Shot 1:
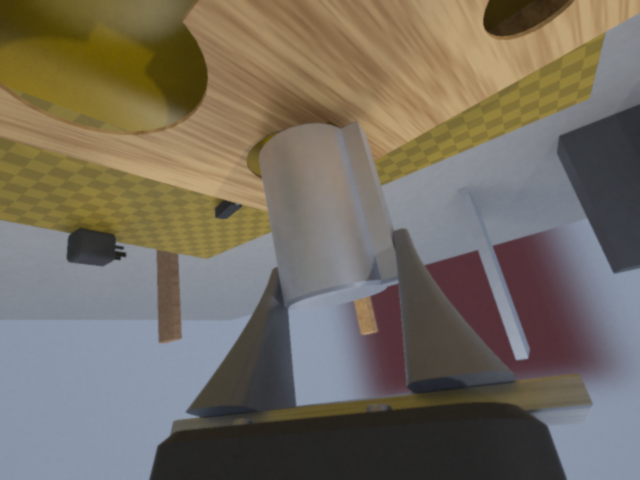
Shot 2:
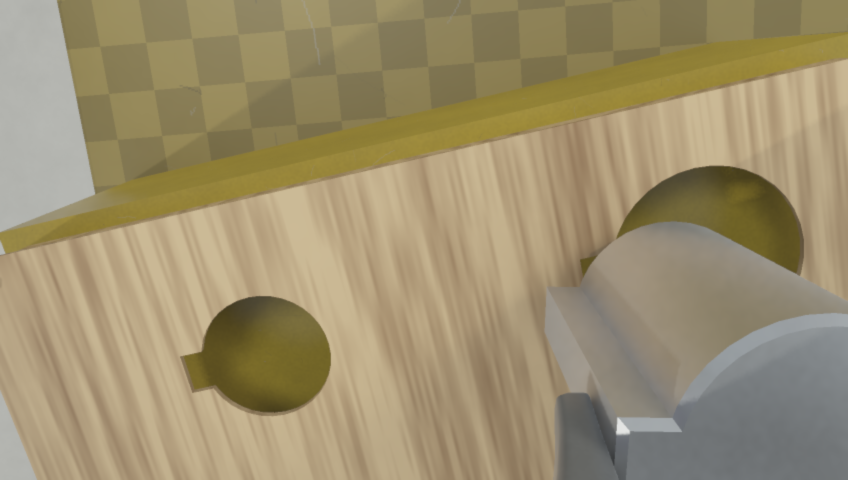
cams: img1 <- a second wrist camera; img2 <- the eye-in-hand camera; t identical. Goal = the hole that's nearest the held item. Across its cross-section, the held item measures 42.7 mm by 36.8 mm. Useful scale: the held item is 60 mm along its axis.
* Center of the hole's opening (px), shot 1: (292, 158)
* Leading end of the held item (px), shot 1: (304, 151)
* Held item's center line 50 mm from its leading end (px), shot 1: (331, 271)
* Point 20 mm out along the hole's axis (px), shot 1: (299, 199)
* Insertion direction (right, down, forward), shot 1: [-0.17, -0.93, 0.33]
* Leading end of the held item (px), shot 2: (664, 309)
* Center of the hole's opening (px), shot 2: (707, 260)
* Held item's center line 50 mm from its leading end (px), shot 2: (781, 424)
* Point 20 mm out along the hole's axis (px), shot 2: (750, 290)
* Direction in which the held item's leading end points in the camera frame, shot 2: [0.02, -0.21, 0.98]
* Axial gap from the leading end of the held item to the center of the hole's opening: 5.4 mm
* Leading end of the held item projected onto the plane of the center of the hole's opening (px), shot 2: (656, 300)
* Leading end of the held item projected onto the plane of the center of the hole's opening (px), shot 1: (302, 140)
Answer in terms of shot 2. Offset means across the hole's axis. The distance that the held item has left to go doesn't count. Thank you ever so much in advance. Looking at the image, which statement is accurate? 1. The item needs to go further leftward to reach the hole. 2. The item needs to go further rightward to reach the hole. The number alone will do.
2
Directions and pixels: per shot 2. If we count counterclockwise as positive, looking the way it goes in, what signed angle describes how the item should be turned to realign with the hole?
14°
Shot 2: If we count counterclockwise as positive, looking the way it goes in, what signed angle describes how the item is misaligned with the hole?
-14°
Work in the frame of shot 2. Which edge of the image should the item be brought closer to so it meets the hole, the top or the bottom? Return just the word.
top
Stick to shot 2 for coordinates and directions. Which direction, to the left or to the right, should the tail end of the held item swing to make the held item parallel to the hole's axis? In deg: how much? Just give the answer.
Right, 1°
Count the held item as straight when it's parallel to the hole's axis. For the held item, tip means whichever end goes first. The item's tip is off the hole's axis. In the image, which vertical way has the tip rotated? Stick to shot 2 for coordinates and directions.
Down
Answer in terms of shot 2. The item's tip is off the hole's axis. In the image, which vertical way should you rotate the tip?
Up
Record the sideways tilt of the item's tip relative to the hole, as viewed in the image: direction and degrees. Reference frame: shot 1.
Left, 2°
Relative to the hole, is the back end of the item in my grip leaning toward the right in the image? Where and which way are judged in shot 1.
Yes
